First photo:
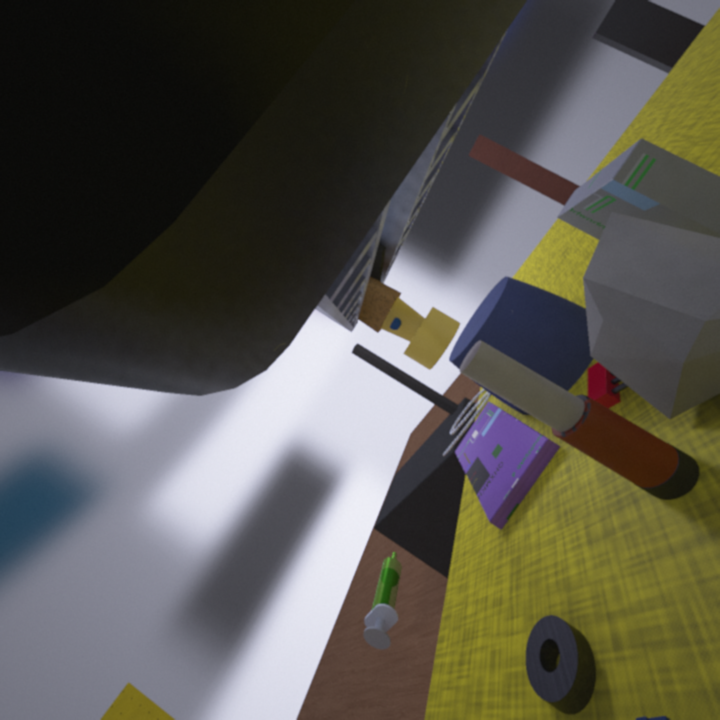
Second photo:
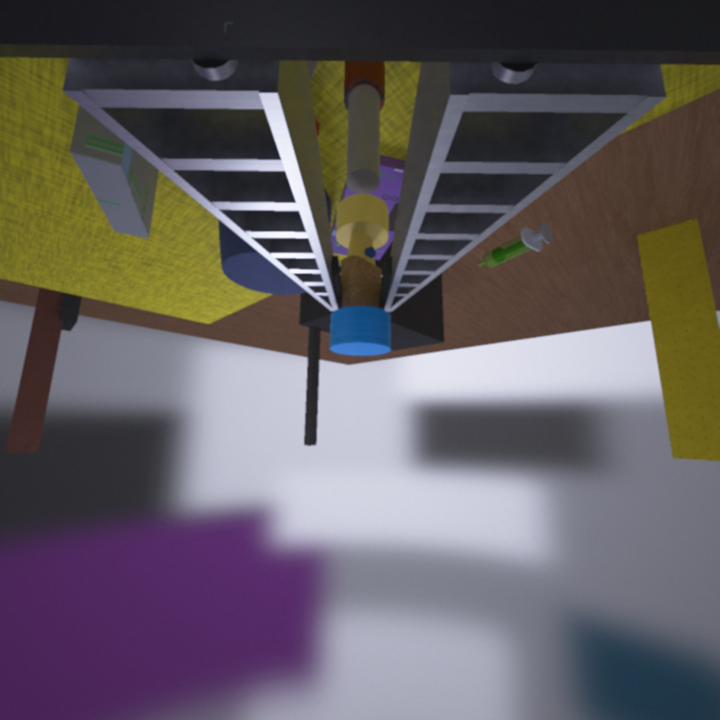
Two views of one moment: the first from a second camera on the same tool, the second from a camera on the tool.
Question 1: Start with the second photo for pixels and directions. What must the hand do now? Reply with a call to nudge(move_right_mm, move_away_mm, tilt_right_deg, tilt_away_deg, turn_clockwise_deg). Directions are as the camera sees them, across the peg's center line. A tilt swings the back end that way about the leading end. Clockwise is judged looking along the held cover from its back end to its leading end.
nudge(0.2, -6.7, 0, 0, 0)
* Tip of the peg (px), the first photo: [469, 356]
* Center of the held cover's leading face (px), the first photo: [444, 346]
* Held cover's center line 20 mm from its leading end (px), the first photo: [407, 324]
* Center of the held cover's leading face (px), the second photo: [362, 211]
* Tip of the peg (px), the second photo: [363, 182]
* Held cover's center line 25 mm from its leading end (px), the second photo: [361, 257]
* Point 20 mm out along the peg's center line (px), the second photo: [362, 219]
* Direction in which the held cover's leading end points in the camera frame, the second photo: [0.02, -0.98, 0.18]
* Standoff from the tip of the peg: 10.7 mm
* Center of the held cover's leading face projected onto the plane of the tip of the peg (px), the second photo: [362, 192]
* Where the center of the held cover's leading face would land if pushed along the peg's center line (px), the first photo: [465, 358]
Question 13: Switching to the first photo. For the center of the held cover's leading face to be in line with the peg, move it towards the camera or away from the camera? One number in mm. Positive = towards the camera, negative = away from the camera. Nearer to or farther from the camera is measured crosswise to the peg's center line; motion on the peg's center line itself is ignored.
6.4
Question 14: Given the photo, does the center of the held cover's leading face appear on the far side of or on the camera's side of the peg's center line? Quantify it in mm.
6.4 mm to the far side
